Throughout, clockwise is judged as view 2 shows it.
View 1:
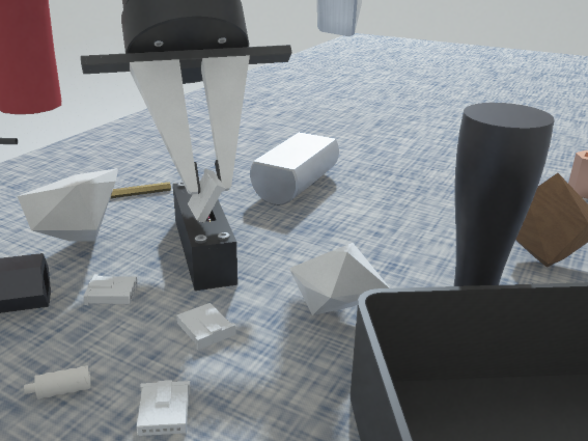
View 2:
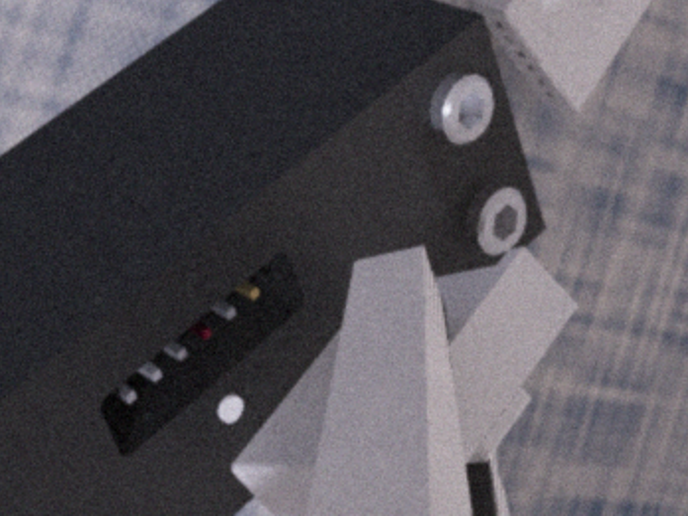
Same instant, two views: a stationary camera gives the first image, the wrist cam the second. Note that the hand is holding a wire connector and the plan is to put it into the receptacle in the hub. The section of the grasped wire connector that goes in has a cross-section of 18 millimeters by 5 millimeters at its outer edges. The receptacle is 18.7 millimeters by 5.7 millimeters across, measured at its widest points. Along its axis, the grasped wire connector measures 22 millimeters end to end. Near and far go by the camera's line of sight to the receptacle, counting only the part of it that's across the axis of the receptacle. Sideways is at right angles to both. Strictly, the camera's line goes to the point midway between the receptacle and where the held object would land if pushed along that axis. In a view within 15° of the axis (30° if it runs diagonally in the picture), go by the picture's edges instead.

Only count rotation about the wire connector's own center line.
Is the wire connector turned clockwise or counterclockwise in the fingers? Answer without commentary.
Counterclockwise
